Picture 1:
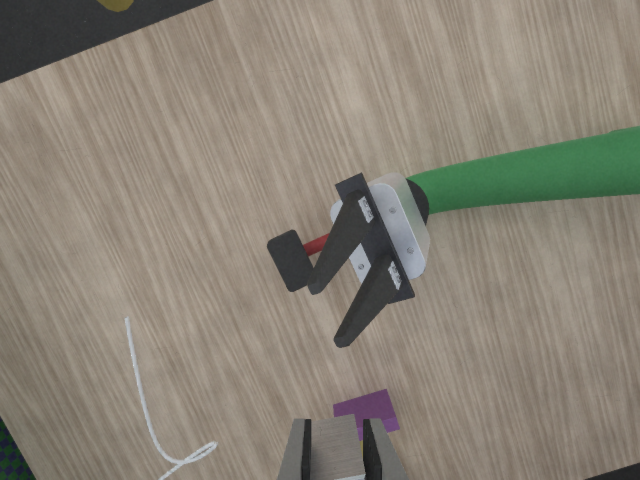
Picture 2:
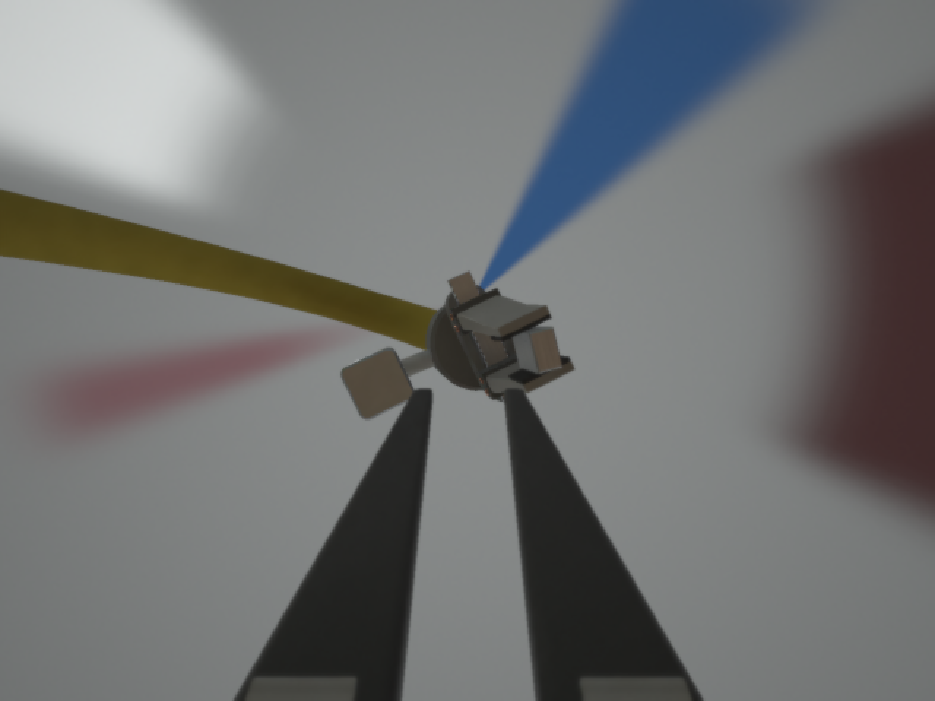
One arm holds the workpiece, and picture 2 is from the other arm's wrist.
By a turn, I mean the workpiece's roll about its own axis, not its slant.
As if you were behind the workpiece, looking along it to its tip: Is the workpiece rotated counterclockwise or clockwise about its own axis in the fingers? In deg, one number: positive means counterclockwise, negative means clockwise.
+10
